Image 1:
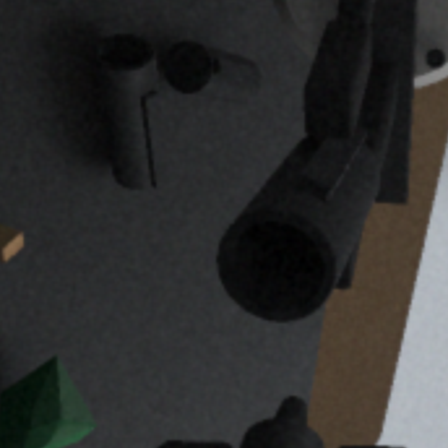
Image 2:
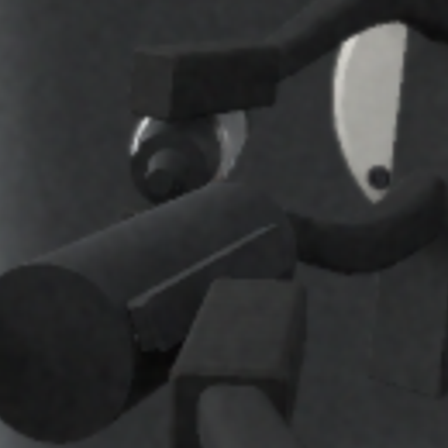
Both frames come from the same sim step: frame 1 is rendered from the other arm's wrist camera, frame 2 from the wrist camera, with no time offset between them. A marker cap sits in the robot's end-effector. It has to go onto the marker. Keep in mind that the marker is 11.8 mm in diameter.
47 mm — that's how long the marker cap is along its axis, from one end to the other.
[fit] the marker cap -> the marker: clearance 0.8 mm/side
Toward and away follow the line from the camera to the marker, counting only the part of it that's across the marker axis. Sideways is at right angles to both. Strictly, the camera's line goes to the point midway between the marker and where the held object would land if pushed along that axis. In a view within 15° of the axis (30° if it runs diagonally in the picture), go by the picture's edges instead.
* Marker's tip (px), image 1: (294, 405)
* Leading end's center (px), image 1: (276, 267)
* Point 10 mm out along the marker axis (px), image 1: (305, 358)
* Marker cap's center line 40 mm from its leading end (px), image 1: (326, 187)
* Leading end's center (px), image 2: (232, 249)
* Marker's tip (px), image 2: (159, 182)
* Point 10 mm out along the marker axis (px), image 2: (146, 198)
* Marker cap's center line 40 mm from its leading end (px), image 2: (82, 334)
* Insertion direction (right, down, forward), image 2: [0.04, -0.18, 0.98]
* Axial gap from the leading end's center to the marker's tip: 15.3 mm
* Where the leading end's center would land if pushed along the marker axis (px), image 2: (245, 219)
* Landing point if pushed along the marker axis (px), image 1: (255, 336)

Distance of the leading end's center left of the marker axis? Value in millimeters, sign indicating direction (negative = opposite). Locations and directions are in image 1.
7.2

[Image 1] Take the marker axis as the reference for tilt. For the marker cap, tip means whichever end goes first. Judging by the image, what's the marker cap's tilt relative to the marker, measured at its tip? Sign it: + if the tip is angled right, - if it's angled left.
-5°

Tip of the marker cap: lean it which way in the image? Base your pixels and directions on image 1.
Right

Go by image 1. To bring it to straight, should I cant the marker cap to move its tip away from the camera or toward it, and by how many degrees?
Tip away from the camera, 14°

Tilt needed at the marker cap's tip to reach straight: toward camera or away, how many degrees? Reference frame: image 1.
Away, 14°

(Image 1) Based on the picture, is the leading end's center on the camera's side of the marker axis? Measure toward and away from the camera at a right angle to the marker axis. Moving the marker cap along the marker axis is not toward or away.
Yes

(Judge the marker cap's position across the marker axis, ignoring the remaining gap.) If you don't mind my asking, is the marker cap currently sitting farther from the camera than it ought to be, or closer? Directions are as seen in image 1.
closer

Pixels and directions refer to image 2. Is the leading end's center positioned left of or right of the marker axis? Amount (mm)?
Right, 12.4 mm

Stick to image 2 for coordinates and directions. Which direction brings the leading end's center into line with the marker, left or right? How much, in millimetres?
Left, 12.4 mm
